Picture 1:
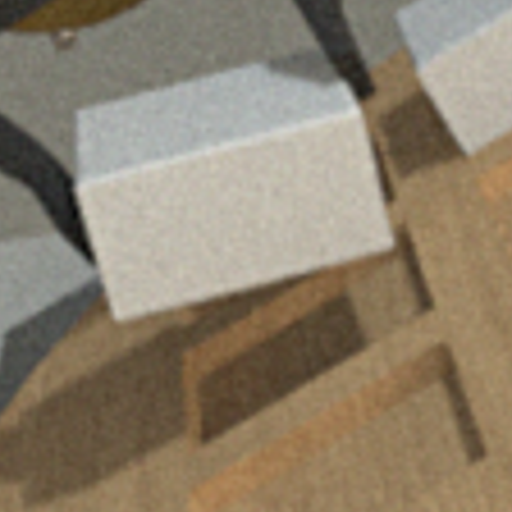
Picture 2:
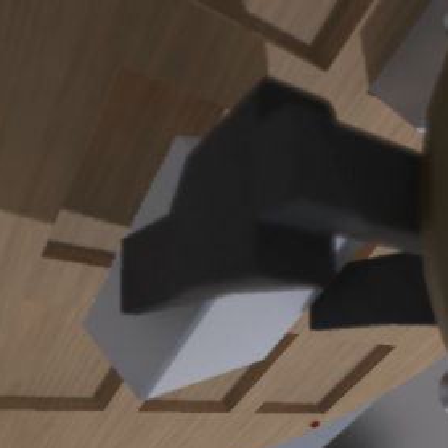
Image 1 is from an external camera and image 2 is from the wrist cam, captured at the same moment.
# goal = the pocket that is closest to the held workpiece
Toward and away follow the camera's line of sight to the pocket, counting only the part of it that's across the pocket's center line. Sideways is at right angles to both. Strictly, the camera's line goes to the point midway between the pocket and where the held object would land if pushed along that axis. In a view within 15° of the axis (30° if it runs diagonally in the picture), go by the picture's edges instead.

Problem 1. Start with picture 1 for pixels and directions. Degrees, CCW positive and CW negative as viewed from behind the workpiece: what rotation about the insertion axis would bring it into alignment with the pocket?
-2.2°
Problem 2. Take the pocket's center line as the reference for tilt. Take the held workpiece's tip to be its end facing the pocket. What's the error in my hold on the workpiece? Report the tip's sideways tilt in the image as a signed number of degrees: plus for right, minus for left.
-17.4°
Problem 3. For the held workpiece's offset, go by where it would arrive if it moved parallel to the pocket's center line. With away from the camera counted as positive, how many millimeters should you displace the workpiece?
-2 mm
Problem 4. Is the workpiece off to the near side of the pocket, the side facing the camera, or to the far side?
far
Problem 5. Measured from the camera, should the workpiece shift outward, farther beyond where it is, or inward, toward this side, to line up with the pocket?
Inward
